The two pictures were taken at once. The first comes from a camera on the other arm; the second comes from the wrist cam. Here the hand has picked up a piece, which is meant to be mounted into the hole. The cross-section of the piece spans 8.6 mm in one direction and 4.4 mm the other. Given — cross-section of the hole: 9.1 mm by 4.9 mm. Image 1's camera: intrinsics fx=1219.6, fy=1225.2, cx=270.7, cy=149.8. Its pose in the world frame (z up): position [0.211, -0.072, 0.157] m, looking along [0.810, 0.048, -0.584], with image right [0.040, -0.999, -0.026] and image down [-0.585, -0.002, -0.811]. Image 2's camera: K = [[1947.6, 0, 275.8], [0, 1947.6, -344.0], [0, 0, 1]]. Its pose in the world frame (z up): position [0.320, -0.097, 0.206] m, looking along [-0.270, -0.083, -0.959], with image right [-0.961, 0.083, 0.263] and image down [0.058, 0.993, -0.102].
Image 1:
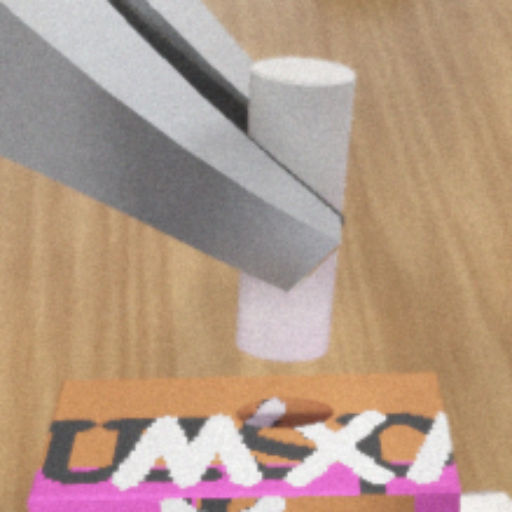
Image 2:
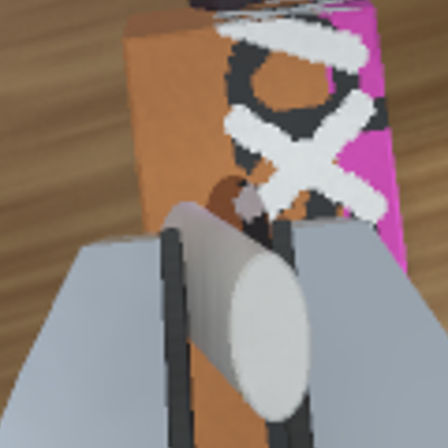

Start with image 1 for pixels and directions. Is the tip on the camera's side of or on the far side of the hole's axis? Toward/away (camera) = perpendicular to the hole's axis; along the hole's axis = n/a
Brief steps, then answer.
Image 1: tip at [281, 346], hole at [284, 412]
Image 2: tip at [189, 266], hole at [238, 240]
Let g be the gap along the axis, d the offset away from image 1's camera, and s the offset to the right in image 1
s ≈ -0.1 mm
In image 1 it looks 6.0 mm out along the axis: 0.82 g + 0.57 d = 6.0
In image 2 it looks -3.4 mm across the axis (right is positive): -1.0 d - 0.03 s = -3.4
Solving: g = 5.0 mm, d = 3.4 mm
=> Far side

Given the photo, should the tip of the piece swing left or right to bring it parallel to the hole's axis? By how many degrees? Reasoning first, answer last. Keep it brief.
Tip at [281, 346]
20 mm back along its center line: [295, 166]
If it were straight, that would be at [275, 149]
The difference has a component of 19.1 px right
At about 11.61 px/mm, that's 19.1 / 11.61 = 1.6 mm
Its rear end leans asin(1.6 / 20) = 5° that way, so its tip points left
=> 5° right

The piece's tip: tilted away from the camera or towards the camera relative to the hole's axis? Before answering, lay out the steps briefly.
If it were straight, the piece would be seen about 58° from end-on
It's seen about 49° from end-on
Its rear end leans 58 - 49 = 9° towards the camera, so its tip points away from the camera
=> Away
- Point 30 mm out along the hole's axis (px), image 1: [275, 108]
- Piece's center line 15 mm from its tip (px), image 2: [226, 298]
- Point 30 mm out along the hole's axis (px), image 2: [251, 365]
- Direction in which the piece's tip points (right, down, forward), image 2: [-0.19, 0.18, 0.97]
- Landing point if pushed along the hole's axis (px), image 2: [189, 249]
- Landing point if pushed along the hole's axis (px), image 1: [283, 391]
